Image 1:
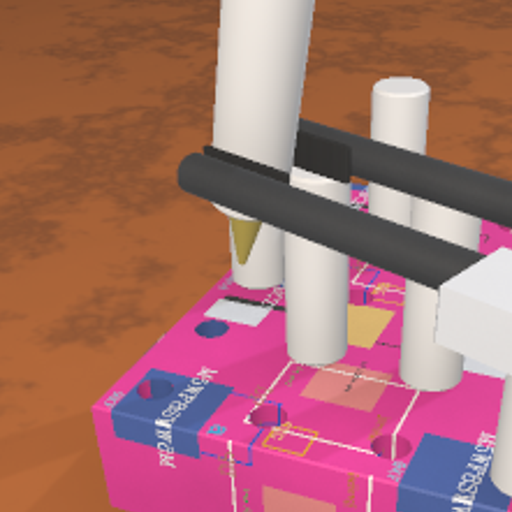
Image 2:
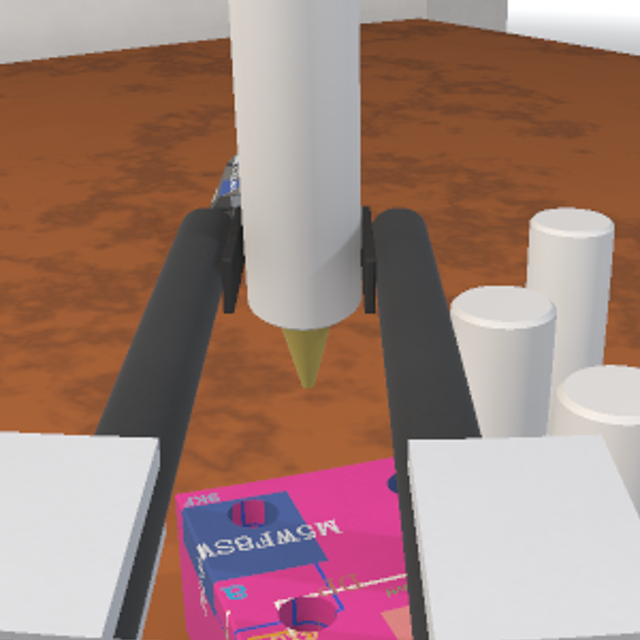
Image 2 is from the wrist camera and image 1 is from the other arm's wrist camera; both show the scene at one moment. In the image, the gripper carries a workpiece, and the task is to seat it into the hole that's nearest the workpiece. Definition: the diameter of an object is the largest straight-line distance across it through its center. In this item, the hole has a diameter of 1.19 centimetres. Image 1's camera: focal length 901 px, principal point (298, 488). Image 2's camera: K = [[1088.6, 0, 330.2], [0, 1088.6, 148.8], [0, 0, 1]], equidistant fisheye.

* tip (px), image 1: (242, 262)
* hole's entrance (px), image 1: (268, 416)
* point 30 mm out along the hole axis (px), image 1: (264, 331)
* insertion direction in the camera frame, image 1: [0.01, 0.75, 0.66]
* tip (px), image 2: (308, 384)
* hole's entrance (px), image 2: (307, 613)
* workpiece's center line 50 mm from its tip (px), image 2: (298, 144)
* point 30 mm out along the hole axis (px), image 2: (306, 490)
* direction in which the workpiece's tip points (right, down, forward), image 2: [0.02, 0.89, 0.45]
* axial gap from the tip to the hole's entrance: 48.5 mm
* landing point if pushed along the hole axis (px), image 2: (310, 590)
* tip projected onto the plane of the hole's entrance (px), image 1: (250, 406)

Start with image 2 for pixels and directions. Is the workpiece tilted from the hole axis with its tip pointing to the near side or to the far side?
far side

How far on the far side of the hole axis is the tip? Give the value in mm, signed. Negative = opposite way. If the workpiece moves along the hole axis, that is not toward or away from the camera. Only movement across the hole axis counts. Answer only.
7.9

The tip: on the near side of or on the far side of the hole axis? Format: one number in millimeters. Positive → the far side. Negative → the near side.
7.9

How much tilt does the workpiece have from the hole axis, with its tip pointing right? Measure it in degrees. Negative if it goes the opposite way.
1

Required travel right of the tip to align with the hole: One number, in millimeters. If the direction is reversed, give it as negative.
-0.6

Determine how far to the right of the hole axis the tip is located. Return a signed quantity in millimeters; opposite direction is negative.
0.6

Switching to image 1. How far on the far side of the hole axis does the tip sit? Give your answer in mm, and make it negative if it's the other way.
6.0

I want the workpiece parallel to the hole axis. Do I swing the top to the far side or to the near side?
far side
